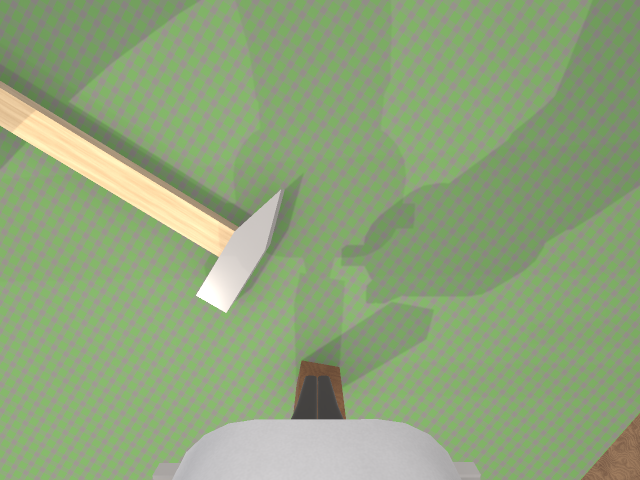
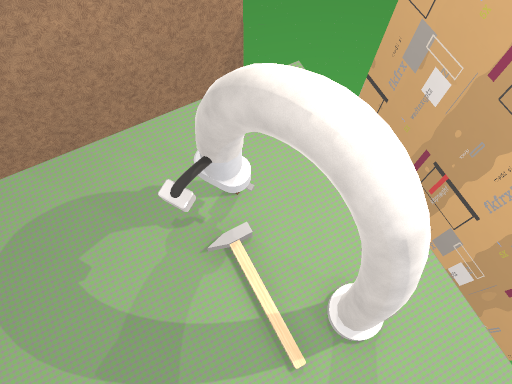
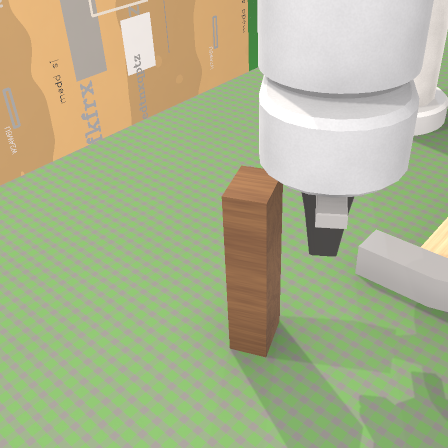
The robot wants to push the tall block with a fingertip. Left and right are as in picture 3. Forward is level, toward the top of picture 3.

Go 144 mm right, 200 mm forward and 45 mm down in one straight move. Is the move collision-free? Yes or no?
Yes
